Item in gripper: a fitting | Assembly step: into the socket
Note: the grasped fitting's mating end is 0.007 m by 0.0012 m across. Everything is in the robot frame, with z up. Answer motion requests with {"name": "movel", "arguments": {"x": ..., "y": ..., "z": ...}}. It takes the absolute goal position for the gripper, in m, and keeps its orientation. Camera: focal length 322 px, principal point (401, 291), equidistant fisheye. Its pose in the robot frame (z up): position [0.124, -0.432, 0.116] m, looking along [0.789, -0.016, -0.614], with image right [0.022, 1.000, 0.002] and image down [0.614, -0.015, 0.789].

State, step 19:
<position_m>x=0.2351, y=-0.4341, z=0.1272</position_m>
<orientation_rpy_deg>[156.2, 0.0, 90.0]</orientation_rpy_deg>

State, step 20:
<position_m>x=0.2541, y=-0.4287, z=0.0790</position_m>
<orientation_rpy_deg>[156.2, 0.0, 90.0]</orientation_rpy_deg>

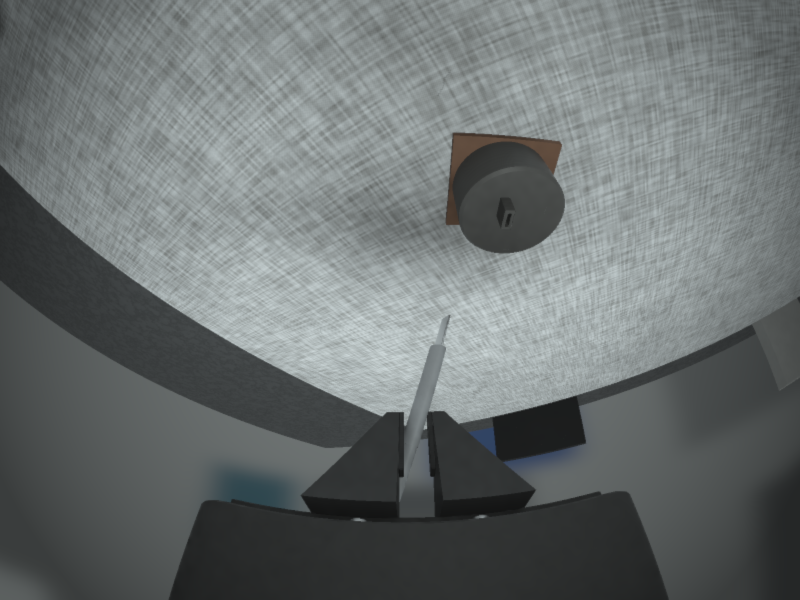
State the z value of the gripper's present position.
0.0790
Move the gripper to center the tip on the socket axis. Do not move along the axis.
{"name": "movel", "arguments": {"x": 0.2116, "y": -0.4041, "z": 0.0790}}
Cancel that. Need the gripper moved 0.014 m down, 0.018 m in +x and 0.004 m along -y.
{"name": "movel", "arguments": {"x": 0.2721, "y": -0.4327, "z": 0.0650}}
